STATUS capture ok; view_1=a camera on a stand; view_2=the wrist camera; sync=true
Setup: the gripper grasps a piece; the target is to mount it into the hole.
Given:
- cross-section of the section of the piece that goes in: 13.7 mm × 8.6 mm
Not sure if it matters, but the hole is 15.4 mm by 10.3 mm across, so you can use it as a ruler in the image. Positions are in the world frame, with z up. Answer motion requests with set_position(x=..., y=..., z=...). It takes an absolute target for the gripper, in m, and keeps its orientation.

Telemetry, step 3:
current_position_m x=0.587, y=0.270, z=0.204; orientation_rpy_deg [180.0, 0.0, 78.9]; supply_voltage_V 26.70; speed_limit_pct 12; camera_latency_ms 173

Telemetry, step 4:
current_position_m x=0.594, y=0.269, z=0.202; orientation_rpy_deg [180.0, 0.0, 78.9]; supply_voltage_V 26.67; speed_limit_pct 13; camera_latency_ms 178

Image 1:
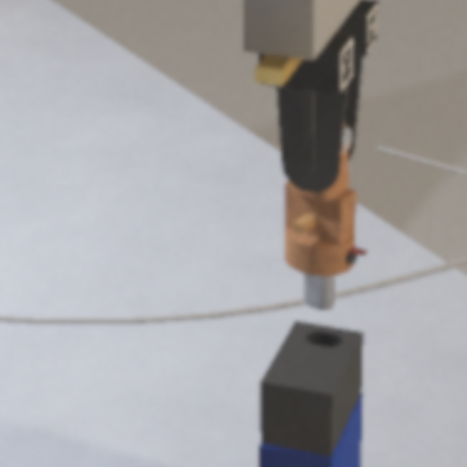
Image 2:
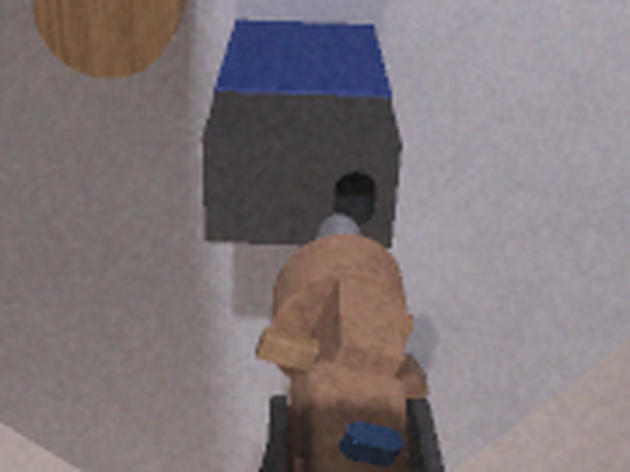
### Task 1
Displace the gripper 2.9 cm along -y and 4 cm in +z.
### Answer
set_position(x=0.594, y=0.240, z=0.242)

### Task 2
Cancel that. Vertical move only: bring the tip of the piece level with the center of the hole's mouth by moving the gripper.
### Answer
set_position(x=0.594, y=0.269, z=0.182)

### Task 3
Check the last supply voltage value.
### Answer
26.67 V

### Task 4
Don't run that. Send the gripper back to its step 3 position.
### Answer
set_position(x=0.587, y=0.270, z=0.204)
